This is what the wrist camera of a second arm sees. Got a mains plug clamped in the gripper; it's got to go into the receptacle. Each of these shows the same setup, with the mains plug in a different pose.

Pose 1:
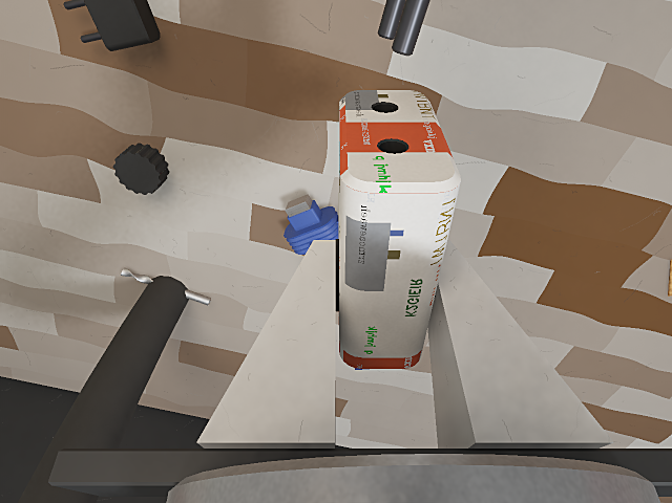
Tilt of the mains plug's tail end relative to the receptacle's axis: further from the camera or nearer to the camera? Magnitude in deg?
further, 9°

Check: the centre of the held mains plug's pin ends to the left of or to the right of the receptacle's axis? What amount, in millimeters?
left, 0.6 mm
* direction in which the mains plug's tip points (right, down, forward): [-0.25, 0.80, 0.54]
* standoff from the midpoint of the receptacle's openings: 13.3 mm

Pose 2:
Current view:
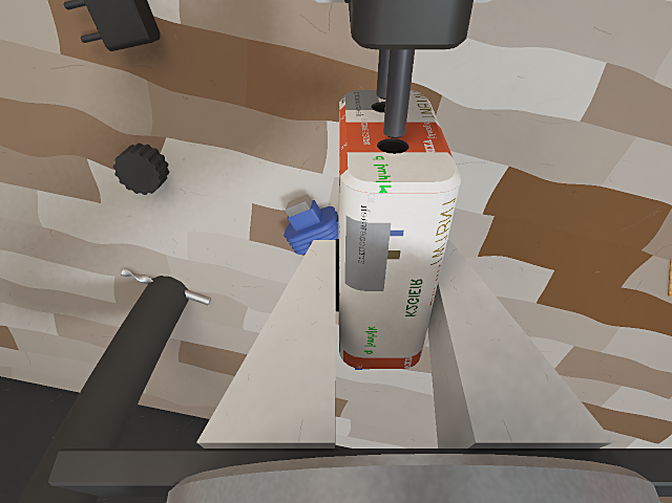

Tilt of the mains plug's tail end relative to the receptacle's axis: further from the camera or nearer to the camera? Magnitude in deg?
0°

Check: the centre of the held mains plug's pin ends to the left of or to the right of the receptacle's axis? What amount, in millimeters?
0.0 mm
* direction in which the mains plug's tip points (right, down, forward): [0.00, 0.75, 0.66]
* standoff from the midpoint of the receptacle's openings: 2.5 mm
